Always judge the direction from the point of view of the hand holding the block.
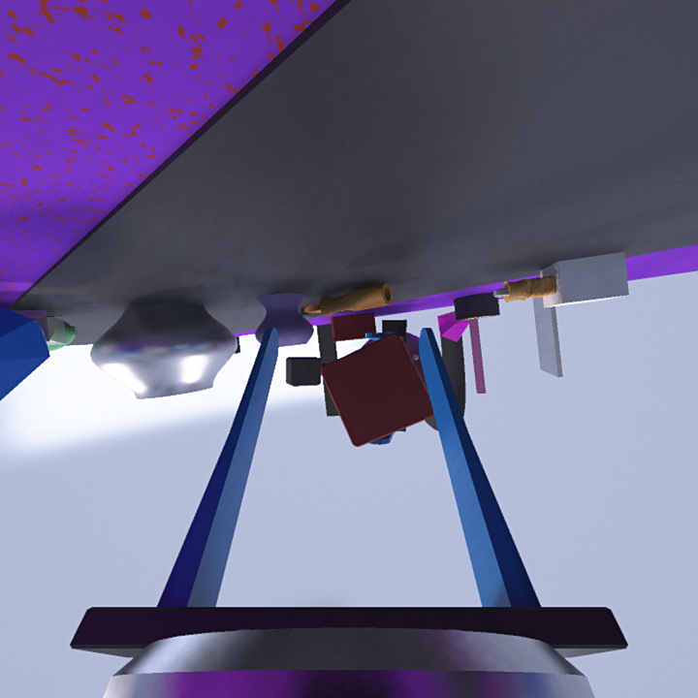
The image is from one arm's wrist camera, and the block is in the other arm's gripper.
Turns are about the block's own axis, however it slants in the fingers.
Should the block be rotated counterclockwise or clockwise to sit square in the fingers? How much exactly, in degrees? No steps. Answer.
counterclockwise, 26°
